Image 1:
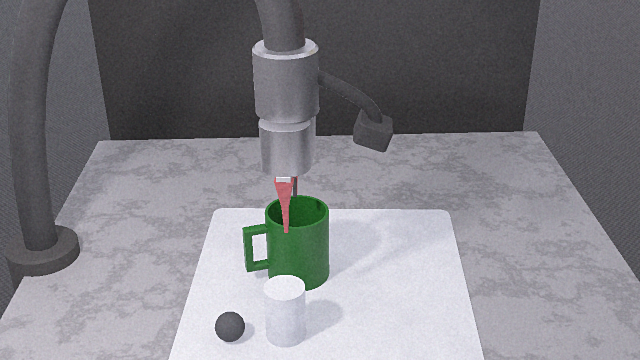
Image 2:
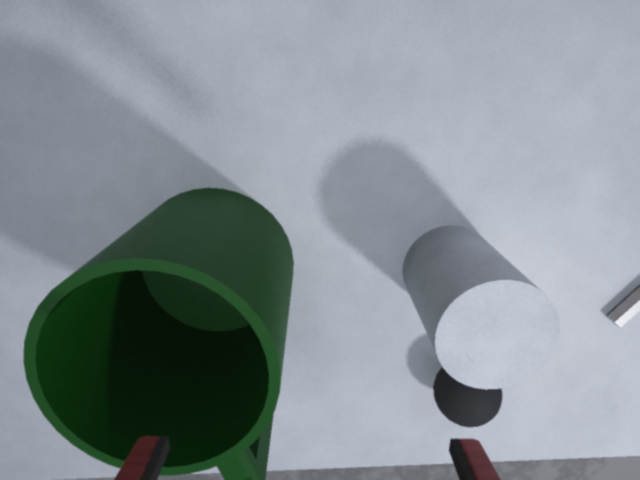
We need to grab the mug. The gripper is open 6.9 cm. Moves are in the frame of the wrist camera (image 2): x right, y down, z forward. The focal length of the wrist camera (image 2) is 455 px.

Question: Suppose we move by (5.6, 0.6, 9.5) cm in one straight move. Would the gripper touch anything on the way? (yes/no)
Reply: yes

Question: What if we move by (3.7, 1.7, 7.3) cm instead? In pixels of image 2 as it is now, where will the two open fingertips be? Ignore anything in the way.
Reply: (319, 403) and (487, 405)

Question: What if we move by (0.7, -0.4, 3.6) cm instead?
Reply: (226, 379) and (438, 381)

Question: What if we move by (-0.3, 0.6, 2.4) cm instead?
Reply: (185, 426) and (415, 428)
